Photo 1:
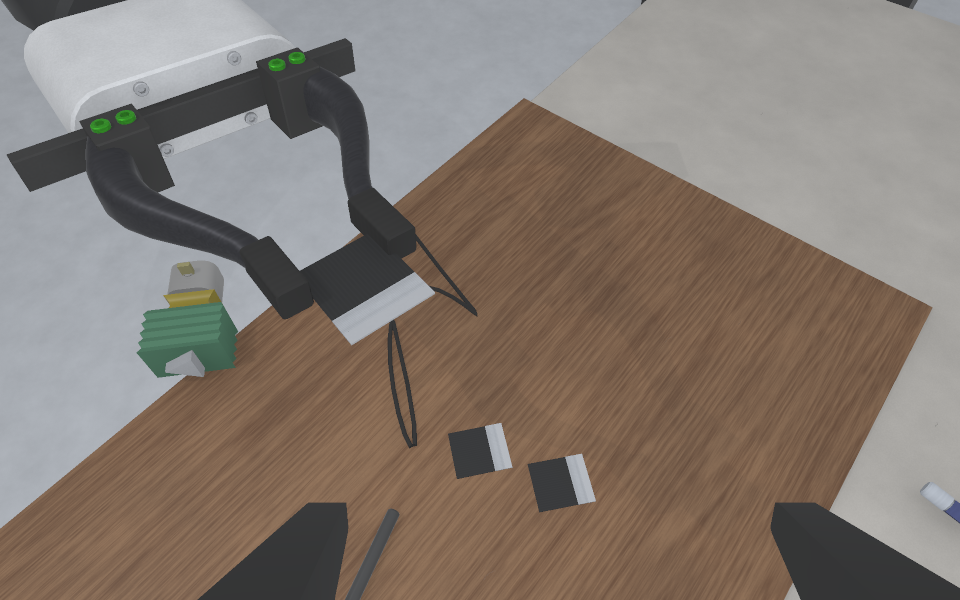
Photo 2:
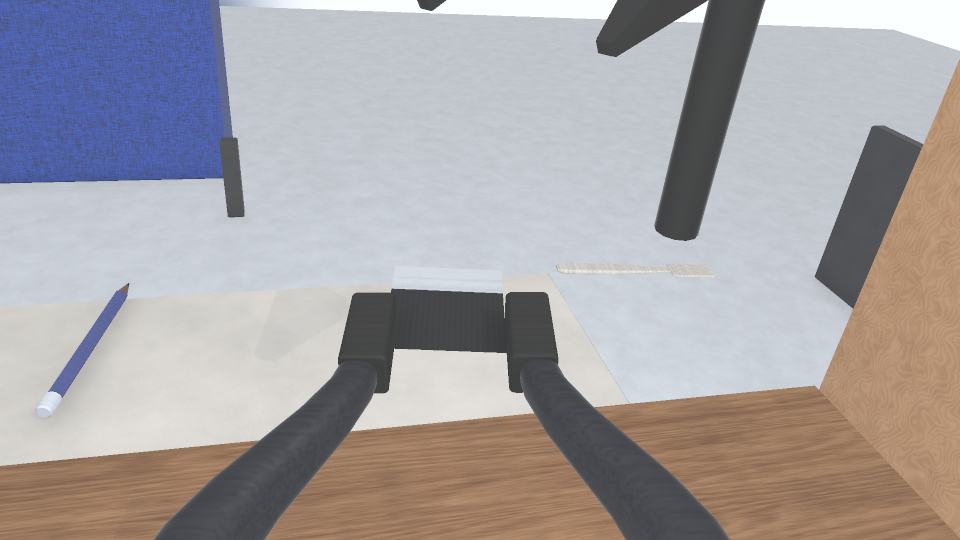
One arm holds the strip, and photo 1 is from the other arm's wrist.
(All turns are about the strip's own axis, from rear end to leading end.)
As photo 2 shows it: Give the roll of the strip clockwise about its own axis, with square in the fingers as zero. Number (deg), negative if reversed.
+3
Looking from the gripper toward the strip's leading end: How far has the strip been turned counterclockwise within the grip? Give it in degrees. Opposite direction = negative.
-3
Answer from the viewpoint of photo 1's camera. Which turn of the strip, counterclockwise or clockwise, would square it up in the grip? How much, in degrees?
clockwise, 3°
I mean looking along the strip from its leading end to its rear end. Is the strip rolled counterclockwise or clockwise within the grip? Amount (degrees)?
counterclockwise, 3°
